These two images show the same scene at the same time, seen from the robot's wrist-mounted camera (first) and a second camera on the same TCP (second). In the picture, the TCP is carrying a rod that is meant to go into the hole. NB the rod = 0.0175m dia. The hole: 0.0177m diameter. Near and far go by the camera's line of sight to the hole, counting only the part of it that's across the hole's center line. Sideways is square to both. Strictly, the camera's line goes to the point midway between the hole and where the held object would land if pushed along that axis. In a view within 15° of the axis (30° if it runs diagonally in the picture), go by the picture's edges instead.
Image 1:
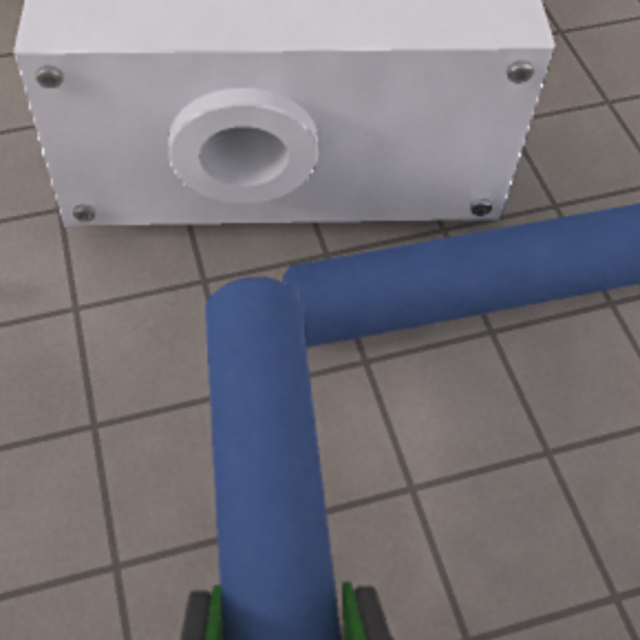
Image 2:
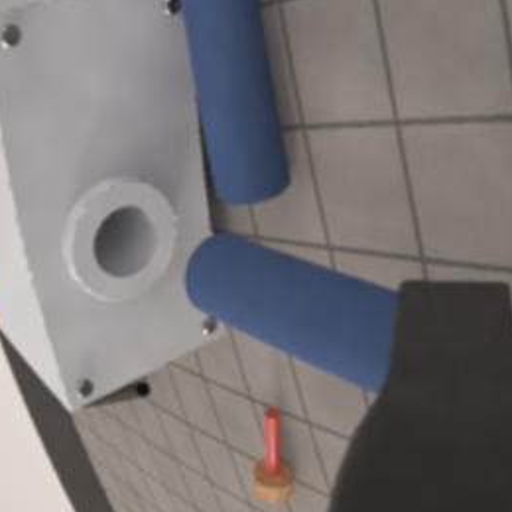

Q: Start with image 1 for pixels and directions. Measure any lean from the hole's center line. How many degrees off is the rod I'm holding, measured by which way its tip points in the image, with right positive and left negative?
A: -4°
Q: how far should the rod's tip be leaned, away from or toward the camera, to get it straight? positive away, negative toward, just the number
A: +2°
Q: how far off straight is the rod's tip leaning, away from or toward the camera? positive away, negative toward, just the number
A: -2°
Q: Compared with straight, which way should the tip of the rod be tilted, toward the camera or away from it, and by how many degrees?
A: Away from the camera, 2°
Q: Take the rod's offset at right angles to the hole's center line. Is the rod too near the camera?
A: No
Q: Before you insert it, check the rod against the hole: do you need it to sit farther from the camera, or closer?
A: Closer
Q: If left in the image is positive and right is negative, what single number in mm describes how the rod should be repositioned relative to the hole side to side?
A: +1.5 mm
